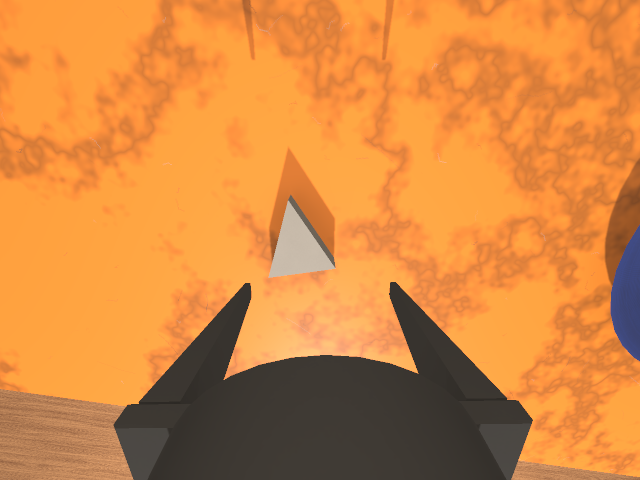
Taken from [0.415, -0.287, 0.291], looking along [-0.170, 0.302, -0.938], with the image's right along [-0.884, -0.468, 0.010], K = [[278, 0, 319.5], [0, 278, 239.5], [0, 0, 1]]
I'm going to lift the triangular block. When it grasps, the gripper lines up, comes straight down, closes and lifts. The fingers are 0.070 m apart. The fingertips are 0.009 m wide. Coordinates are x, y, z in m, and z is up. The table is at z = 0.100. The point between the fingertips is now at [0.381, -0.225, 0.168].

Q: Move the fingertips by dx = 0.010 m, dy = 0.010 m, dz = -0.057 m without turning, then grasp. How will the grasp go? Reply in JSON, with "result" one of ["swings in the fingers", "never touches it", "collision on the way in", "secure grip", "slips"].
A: {"result": "secure grip"}

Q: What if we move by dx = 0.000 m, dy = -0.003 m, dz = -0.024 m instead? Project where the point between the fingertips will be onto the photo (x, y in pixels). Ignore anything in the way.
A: [322, 264]

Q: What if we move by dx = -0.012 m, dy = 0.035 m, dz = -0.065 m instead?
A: [311, 287]

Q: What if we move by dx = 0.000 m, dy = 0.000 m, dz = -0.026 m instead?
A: [320, 266]

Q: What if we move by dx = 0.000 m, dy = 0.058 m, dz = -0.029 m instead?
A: [279, 333]

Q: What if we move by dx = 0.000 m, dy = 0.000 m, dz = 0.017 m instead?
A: [320, 308]

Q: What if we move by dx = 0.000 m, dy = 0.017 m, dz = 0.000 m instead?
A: [305, 314]

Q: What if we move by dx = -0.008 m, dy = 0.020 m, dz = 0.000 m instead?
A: [316, 324]
